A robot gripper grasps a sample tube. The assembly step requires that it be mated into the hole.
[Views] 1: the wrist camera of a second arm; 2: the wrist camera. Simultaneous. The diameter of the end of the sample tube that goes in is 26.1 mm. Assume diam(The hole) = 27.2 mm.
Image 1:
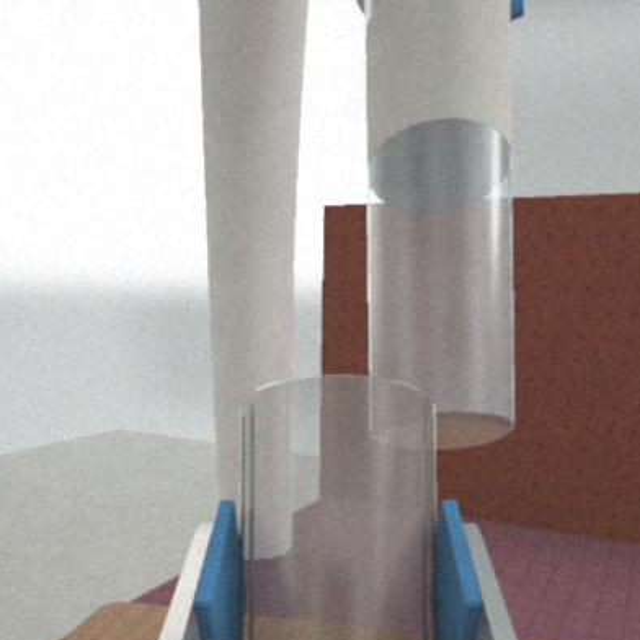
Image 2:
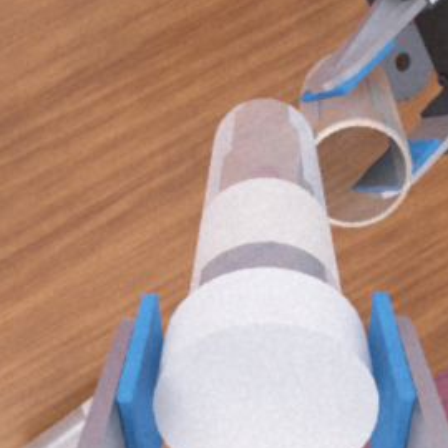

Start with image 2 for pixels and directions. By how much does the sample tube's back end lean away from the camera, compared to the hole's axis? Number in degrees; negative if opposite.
-1
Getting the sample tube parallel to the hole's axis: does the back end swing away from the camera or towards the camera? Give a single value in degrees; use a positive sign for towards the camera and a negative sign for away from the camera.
-1
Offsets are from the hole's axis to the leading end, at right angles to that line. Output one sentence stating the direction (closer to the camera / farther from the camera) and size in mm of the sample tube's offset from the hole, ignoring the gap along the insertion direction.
The sample tube is 8.4 mm closer to the camera.
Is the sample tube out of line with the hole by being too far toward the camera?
Yes
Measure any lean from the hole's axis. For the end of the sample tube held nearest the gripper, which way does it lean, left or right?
right
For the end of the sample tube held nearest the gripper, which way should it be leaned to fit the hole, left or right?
left
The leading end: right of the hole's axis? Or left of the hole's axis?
left
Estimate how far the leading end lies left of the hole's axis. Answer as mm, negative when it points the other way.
23.7
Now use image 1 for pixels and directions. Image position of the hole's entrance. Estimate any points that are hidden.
(337, 411)
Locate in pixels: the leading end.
(441, 436)
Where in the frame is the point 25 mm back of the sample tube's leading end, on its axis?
(439, 300)
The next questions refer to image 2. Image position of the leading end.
(264, 149)
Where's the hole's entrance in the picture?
(354, 176)
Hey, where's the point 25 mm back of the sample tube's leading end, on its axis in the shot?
(264, 190)
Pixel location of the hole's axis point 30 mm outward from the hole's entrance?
(361, 232)
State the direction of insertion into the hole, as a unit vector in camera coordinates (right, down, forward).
[0.05, -0.65, 0.76]
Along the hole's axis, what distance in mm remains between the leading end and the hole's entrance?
0.8 mm
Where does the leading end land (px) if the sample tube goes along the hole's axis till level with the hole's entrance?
(264, 148)
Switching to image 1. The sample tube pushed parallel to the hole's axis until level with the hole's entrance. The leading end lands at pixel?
(441, 440)
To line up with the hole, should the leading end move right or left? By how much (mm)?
17.4 mm left
